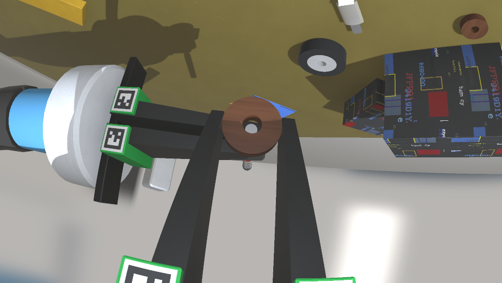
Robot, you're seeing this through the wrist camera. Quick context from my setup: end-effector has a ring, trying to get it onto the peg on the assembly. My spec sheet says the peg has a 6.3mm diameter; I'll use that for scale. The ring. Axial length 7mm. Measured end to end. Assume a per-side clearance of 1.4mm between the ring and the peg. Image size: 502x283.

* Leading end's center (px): (251, 129)

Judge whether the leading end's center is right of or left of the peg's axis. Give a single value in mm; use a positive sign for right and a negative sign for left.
0.2
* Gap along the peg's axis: 4.3 mm
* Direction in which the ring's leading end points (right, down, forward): [-0.09, 0.30, 0.95]
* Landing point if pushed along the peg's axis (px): (251, 131)
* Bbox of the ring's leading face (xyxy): [222, 102, 280, 157]
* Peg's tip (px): (251, 129)

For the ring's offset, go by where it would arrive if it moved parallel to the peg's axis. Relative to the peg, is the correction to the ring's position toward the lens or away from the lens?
Away from the lens
